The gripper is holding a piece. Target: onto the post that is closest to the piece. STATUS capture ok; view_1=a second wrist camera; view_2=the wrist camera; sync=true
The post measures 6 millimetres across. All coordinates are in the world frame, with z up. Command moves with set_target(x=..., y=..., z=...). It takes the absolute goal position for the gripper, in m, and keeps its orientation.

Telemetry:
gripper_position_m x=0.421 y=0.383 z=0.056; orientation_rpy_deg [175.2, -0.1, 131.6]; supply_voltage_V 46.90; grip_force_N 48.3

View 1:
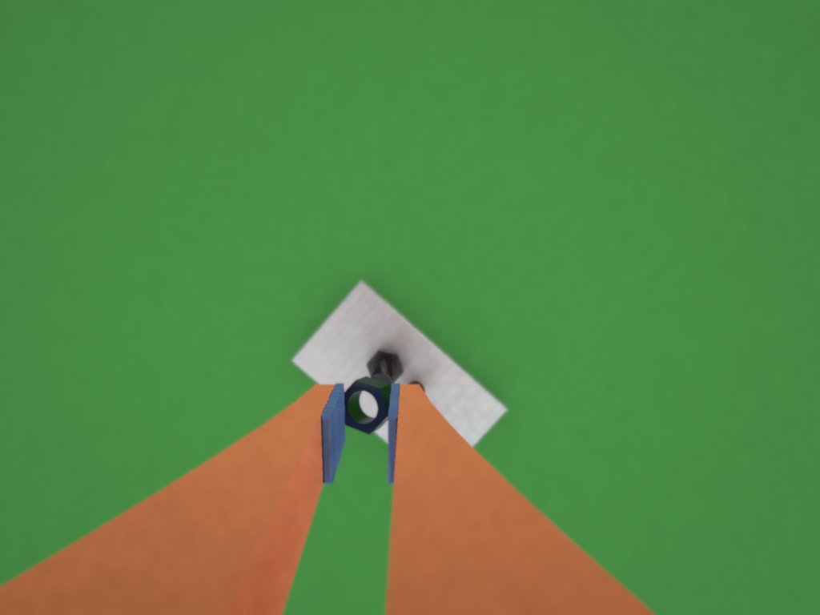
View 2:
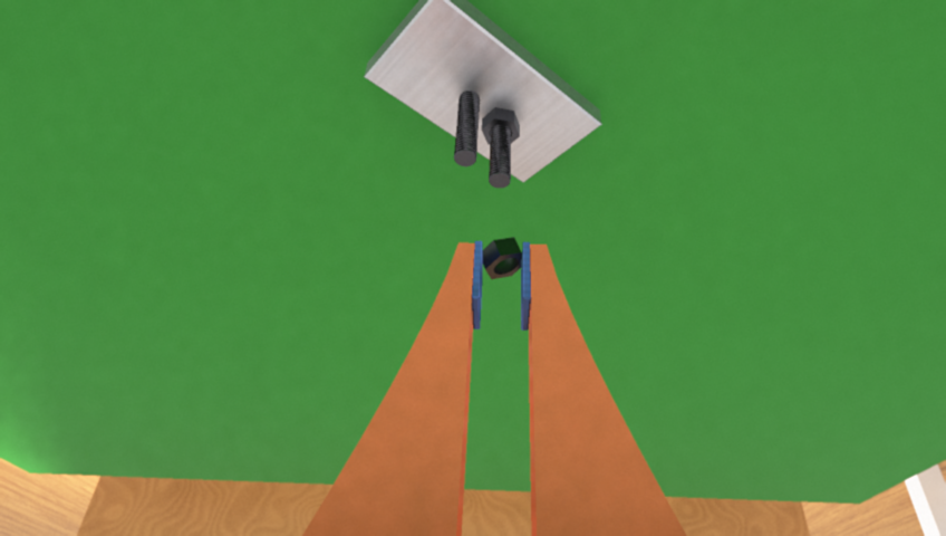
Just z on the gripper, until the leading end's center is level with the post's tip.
set_target(x=0.421, y=0.383, z=0.035)
